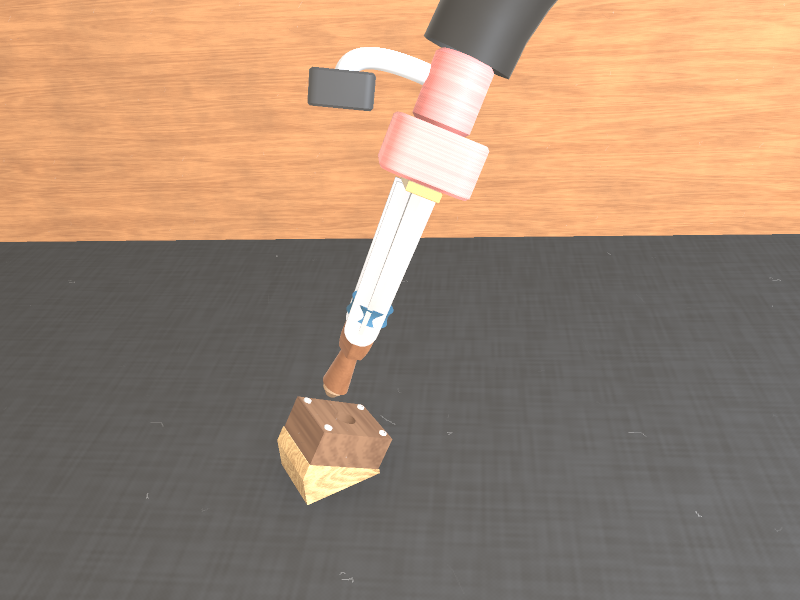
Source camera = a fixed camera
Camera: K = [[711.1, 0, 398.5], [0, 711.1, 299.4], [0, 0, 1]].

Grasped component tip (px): [330, 394]
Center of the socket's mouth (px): [344, 417]
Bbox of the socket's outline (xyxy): [334, 411, 355, 423]
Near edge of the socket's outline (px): [343, 421]
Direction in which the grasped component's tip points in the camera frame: [-0.40, 0.83, 0.38]
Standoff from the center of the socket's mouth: 1 mm
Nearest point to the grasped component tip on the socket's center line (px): [345, 416]
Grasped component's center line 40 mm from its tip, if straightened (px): [351, 346]
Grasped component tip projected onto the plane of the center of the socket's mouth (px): [330, 395]
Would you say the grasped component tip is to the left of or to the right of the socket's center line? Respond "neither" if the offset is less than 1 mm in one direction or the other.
Left
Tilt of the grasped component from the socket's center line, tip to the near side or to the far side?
Far side
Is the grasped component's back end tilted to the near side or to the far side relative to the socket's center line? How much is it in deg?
Near side, 10°
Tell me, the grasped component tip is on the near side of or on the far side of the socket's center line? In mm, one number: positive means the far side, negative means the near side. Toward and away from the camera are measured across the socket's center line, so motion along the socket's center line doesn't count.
+26
